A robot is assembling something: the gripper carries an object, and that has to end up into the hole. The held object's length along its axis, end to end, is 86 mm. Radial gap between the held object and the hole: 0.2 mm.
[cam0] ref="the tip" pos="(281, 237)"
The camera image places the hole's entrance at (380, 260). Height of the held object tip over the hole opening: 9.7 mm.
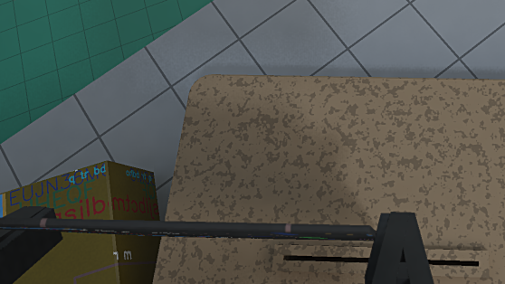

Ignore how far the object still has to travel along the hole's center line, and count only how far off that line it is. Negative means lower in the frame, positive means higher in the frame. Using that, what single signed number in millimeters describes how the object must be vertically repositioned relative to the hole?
-6.0 mm
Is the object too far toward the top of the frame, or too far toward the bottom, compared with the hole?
Too far toward the top
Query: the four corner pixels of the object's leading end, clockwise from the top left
(181, 233), (378, 237), (378, 241), (181, 237)
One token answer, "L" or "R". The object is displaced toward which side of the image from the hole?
L
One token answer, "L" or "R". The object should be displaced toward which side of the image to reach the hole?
R
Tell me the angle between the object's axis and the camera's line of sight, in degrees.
11°
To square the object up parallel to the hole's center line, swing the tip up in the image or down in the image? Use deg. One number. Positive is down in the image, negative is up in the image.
0
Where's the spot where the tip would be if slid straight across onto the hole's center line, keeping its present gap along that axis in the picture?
(375, 261)
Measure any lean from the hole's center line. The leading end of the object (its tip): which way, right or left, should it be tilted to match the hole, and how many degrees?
Right, 6°
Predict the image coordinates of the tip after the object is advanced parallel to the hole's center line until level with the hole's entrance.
(291, 238)
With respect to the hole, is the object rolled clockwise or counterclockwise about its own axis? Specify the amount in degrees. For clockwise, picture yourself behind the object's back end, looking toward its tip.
counterclockwise, 1°
